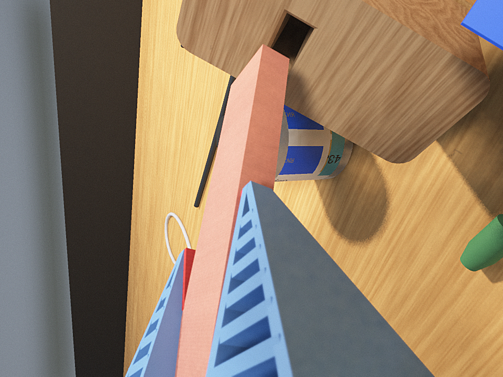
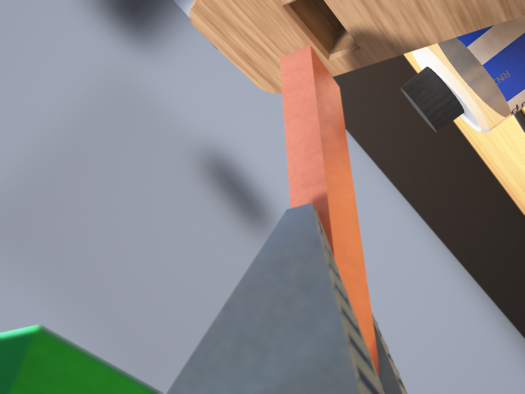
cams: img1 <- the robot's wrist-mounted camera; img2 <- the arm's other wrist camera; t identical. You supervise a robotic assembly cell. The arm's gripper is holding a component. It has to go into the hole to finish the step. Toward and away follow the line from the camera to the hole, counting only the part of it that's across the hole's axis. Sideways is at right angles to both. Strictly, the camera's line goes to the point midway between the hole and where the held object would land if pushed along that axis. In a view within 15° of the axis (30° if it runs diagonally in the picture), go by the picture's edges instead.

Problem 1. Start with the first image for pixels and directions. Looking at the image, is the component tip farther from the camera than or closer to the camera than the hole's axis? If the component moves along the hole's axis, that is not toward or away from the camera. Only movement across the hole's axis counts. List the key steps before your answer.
The first image: tip at (259, 70), hole at (284, 51)
The second image: tip at (310, 70), hole at (322, 27)
Let g be the gap along the axis, d the offset away from the first image's camera, and s the offset to the right in the first image
s ≈ -4.0 mm
In the first image it looks 8.1 mm out along the axis: 0.48 g + 0.88 d + 0.03 s = 8.1
In the second image it looks 10.9 mm out along the axis: 0.71 g + 0.5 d - 0.48 s = 10.9
Solving: g = 9.9 mm, d = 4.0 mm
=> Farther

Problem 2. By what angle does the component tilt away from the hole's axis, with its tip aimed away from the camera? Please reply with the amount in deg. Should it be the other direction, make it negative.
-10

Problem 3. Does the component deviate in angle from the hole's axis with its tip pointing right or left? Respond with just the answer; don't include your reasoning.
Left

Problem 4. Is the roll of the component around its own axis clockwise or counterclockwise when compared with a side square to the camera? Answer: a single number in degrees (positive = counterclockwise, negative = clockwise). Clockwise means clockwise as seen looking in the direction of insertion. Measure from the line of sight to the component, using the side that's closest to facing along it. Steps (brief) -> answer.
Across its tip, its midline runs from (249, 65) to (268, 75)
Square to the camera, that would run from (248, 68) to (269, 72)
So it's rolled about 23° clockwise
=> -23

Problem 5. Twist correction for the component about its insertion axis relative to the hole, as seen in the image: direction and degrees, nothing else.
counterclockwise 11°

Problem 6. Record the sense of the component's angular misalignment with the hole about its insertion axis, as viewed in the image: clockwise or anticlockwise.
clockwise

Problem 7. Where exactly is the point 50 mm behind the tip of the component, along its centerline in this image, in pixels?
(232, 228)

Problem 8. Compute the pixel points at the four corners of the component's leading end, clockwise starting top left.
(264, 45), (284, 56), (253, 91), (236, 82)

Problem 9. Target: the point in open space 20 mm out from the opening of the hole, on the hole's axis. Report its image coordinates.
(267, 85)

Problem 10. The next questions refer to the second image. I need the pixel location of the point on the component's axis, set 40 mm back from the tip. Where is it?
(325, 207)

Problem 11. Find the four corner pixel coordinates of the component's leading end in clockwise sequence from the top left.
(285, 55), (307, 45), (333, 83), (313, 91)

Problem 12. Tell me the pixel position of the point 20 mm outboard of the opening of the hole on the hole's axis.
(305, 88)

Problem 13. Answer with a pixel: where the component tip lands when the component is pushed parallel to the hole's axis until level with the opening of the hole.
(318, 42)

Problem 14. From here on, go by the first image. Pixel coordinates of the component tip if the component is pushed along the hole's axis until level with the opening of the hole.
(267, 54)
